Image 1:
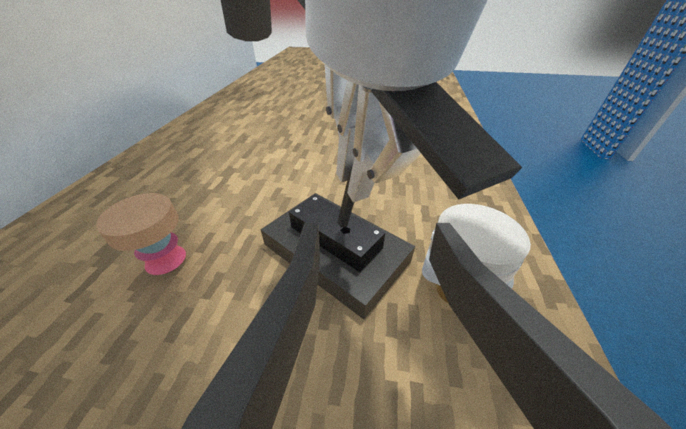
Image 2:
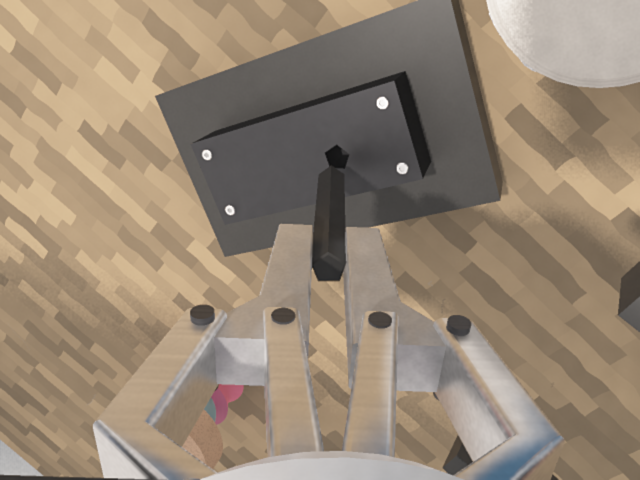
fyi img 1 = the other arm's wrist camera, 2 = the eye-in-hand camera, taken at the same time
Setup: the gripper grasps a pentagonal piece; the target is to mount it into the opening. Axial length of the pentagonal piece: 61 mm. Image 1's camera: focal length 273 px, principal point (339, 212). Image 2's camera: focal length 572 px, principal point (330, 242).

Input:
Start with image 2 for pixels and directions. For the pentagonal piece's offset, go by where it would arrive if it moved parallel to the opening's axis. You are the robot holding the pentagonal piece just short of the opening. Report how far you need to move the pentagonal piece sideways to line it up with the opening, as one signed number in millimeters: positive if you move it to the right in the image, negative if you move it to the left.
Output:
-1.3 mm

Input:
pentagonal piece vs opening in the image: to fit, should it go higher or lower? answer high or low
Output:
high

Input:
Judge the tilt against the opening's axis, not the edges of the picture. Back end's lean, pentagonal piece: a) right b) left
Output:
a

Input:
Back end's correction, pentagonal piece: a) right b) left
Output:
b

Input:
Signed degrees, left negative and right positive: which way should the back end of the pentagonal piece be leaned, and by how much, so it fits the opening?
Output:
-17°
